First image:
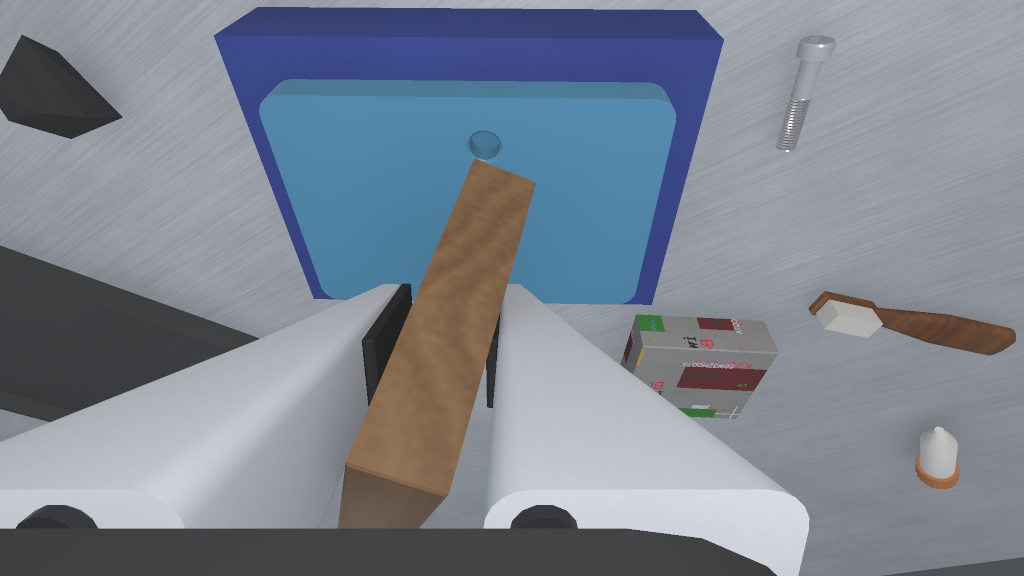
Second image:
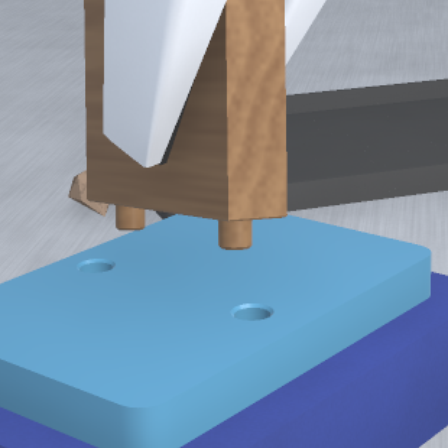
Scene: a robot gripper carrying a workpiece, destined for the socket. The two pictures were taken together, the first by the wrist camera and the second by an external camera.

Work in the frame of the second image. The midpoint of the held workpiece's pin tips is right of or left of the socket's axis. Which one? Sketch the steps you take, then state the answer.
Leading end at (179, 238), socket at (170, 287)
Gap along the axis ≈ 11.5 mm
Pushed straight in, it lands at (180, 286)
Its miss has a component of 10.7 px right
Scale that way ≈ 4.4 px/mm
Offset = 10.7 / 4.4 = 2.4 mm
=> Right

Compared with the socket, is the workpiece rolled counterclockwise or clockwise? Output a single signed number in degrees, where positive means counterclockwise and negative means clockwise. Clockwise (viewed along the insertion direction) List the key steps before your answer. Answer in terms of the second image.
Across its leading end, its midline runs from (165, 239) to (192, 237)
Matched to the socket, that would run from (169, 239) to (189, 236)
So it's rolled about 19° clockwise
=> -19

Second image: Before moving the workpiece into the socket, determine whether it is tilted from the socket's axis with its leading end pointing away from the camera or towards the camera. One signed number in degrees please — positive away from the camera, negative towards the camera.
-13

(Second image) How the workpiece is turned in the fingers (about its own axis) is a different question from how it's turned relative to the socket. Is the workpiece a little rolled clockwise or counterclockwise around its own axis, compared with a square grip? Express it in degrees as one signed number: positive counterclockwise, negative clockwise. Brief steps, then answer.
Across its leading end, its midline runs from (165, 239) to (192, 237)
Square in the fingers, that would run from (168, 239) to (189, 236)
So it's rolled about 18° clockwise
=> -18

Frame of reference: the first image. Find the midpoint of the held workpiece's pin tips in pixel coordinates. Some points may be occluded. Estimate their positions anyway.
(477, 241)

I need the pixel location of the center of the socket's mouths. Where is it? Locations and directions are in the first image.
(487, 221)

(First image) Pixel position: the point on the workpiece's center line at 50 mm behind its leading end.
(419, 405)

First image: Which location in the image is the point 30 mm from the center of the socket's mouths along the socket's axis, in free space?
(480, 291)

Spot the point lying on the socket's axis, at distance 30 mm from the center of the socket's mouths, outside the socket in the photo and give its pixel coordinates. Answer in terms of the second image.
(165, 160)

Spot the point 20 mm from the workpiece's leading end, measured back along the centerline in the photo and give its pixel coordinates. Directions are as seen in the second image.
(178, 149)

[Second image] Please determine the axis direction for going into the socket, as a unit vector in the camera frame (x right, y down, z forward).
[0.02, 0.97, 0.25]

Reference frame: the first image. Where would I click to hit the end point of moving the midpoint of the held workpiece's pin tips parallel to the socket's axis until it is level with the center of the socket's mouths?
(480, 217)
